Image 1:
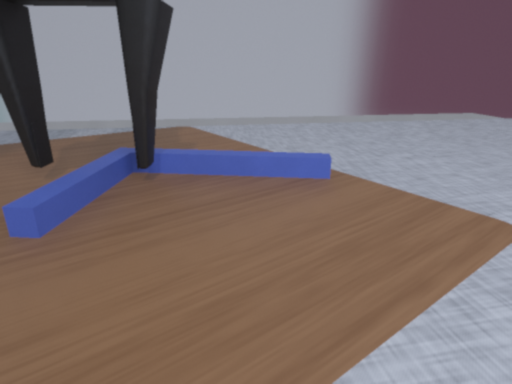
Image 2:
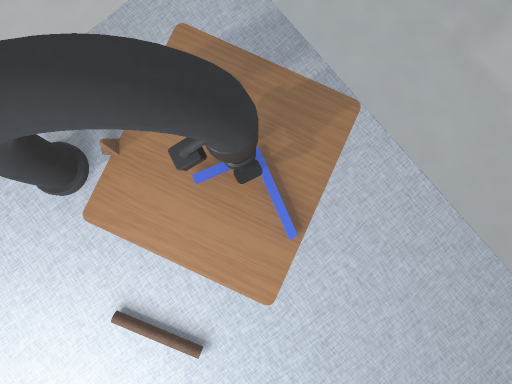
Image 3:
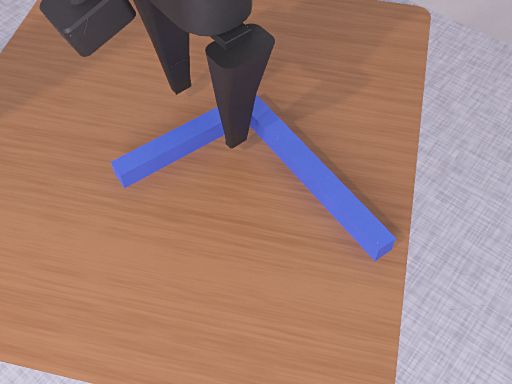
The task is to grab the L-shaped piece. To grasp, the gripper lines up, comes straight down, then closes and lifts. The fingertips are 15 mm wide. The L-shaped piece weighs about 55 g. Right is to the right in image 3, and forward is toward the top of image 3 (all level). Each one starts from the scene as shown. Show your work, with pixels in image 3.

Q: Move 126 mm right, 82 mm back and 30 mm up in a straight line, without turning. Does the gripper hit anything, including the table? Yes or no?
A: Path of the gripper's tip: [208, 114] to [397, 178]
Height above the table: 12 mm to 41 mm
Nothing is in the way.
Answer: No

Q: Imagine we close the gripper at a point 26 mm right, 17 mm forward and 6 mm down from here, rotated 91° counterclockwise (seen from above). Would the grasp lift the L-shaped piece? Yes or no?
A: Open fingertips: [210, 123] and [274, 84]
Their height above the table: 6 mm
Way in: a finger hits the L-shaped piece at [206, 112].
Answer: No

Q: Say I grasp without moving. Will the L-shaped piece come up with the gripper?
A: Open fingertips: [184, 90] and [233, 139]
Their height above the table: 12 mm
Way in: clear.
The fingers overlap it by 4 mm from their tips.
Width at the pads: 15 mm
Once gripped, the pads press on it head-on.
Weight: about 55 g
Center of mass: [257, 157], 45 mm horizontally from the middle of where it's gripped
The pads can hold that.
Answer: Yes.

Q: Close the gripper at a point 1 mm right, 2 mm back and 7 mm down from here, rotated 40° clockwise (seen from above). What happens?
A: Open fingertips: [207, 155] and [212, 91]
Their height above the table: 5 mm
Way in: clear.
The fingers overlap it by 10 mm from their tips.
Width at the pads: 28 mm
Once gripped, the pads press on it head-on.
Weight: about 55 g
Center of mass: [257, 157], 46 mm horizontally from the middle of where it's gripped
The pads can hold that.
Answer: It's held firmly, and lifts cleanly.

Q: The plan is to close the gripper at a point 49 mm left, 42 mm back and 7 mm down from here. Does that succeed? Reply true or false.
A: Open fingertips: [116, 139] and [163, 193]
Their height above the table: 4 mm
Way in: clear.
The fingers overlap it by 11 mm from their tips.
Width at the pads: 15 mm
Once gripped, the pads press on it head-on.
Weight: about 55 g
Center of mass: [257, 157], 85 mm horizontally from the middle of where it's gripped
The pads can hold that.
Answer: true

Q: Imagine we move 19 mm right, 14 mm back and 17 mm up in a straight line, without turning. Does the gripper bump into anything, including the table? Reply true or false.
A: Path of the gripper's tip: [208, 114] to [232, 113]
Height above the table: 12 mm to 28 mm
Nothing is in the way.
Answer: false
